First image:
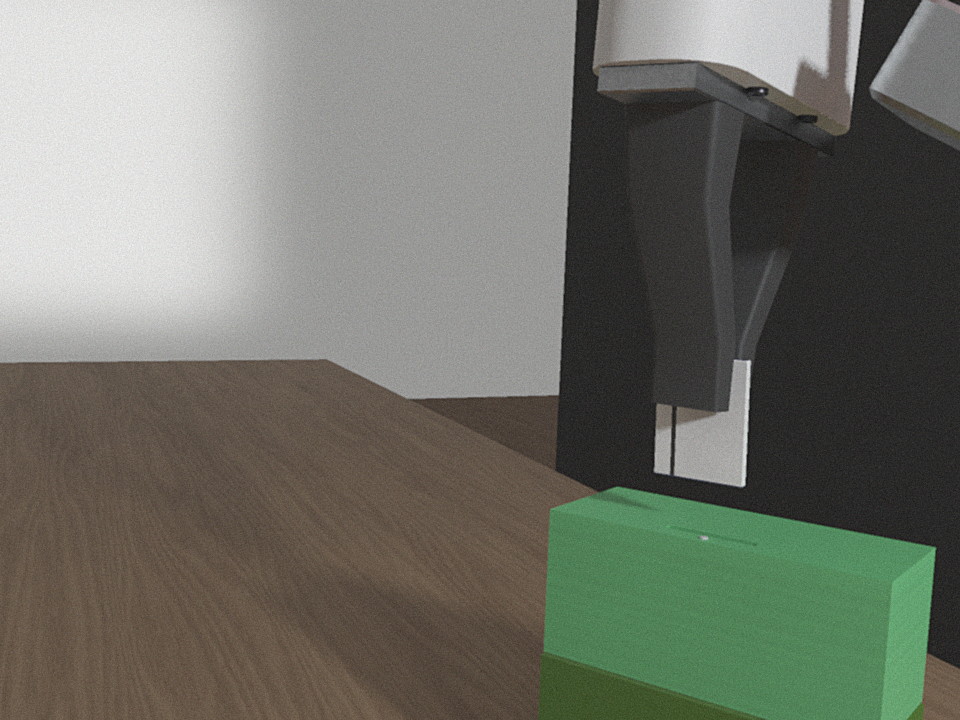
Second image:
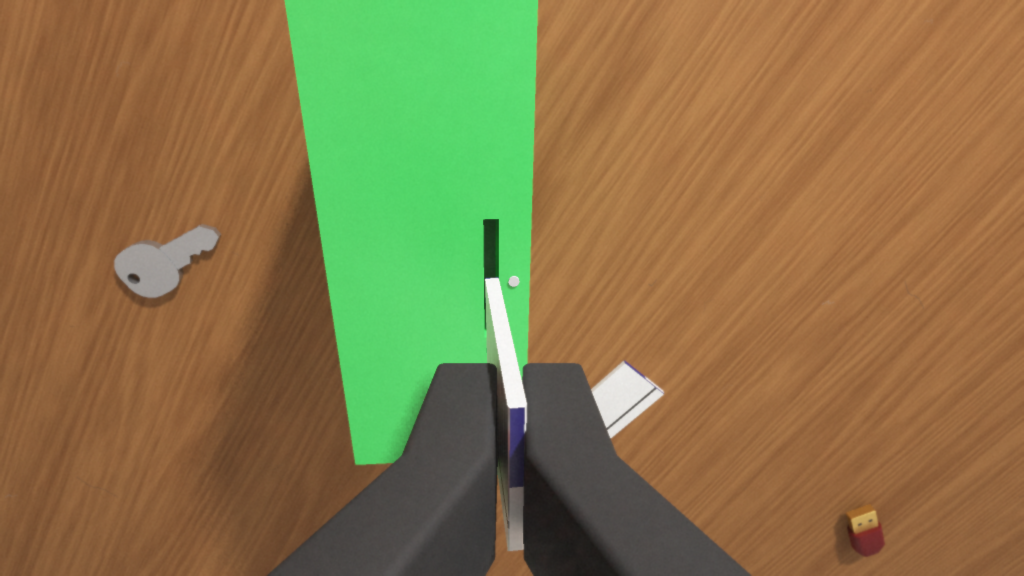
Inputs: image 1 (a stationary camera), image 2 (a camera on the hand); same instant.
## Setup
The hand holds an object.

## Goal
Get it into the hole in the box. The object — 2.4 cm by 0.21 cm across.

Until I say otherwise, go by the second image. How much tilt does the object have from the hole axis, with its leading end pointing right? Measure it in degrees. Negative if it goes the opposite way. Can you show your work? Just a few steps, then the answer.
Leading end at (492, 340)
30 mm back along its center line: (514, 472)
If it were straight, that would be at (504, 472)
The difference has a component of 10.0 px right
At about 8.11 px/mm, that's 10.0 / 8.11 = 1.2 mm
Its back end leans asin(1.2 / 30) = 2° that way, so its leading end points left
=> -2

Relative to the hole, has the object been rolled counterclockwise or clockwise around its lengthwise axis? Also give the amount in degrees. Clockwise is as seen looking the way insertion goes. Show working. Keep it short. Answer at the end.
Across its leading end, its midline runs from (486, 340) to (498, 340)
Matched to the hole, that would run from (486, 340) to (498, 340)
So it's rolled about 0°
=> 0°

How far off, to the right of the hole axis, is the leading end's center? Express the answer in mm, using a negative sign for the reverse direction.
-0.8

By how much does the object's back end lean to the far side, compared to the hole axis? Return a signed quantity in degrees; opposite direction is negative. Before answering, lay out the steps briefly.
If it were straight, the object would be seen about 33° from end-on
It's seen about 33° from end-on
Its back end leans 33 - 33 = 0°
=> 0

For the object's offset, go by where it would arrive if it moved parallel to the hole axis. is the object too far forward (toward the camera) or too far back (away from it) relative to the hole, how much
too far back, 4.4 mm

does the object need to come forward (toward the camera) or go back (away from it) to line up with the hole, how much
forward, 4.4 mm
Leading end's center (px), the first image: (698, 480)
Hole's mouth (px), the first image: (710, 535)
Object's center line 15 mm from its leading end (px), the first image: (700, 422)
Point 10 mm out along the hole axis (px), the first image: (713, 496)
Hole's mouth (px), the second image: (491, 281)
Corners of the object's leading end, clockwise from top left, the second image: (485, 277), (498, 277), (499, 396), (487, 397)
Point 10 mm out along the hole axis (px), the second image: (494, 307)
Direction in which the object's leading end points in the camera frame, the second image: [-0.12, -0.46, 0.88]
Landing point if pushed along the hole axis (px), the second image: (489, 302)
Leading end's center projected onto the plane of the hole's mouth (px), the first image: (695, 531)

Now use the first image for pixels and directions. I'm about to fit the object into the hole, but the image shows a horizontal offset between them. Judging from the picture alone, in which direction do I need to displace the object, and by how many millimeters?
Right, 3.9 mm.
